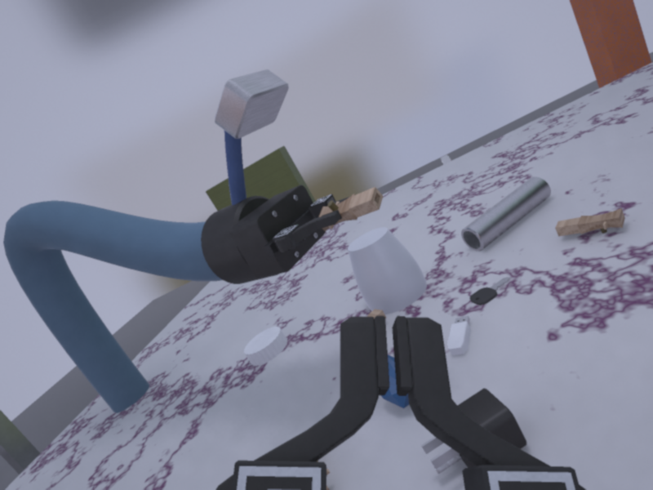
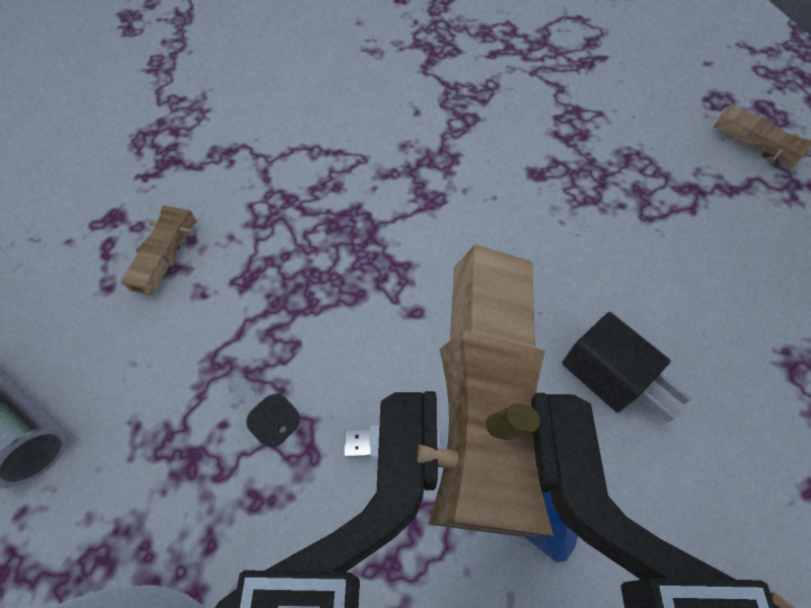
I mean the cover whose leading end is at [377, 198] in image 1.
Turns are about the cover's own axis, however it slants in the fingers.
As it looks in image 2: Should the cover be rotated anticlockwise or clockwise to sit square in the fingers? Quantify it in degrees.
21° anticlockwise

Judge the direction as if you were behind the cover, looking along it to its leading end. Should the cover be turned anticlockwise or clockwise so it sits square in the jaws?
Anticlockwise

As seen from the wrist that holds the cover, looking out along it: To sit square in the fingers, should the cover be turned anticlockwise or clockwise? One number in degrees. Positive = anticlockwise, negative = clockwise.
21
